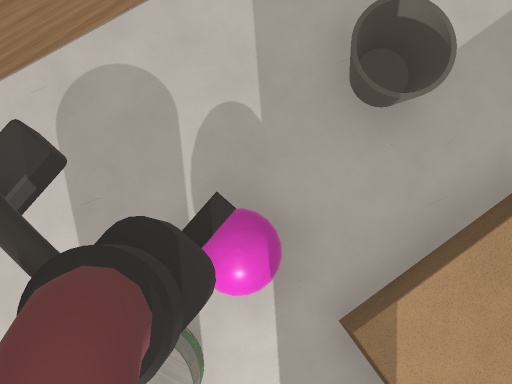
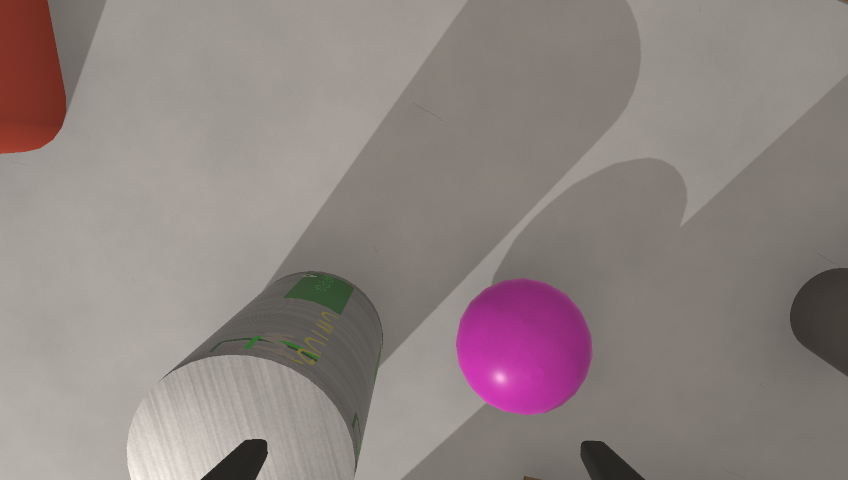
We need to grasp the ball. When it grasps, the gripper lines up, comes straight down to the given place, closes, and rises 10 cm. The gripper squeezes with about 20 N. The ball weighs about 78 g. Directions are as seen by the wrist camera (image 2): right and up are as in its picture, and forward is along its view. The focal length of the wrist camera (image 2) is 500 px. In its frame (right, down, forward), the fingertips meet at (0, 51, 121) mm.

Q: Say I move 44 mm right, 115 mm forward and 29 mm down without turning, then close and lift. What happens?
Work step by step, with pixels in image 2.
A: Open fingertips: (437, 408) and (598, 408)
Their height above the table: 38 mm
Way in: clear.
The fingers overlap it by 11 mm from their tips.
They only catch its edge, so the first finger pushes it aside.
Answer: A finger catches its edge, and pushes it aside.

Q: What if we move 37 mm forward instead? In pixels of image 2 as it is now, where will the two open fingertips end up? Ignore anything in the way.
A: (303, 400) and (544, 401)
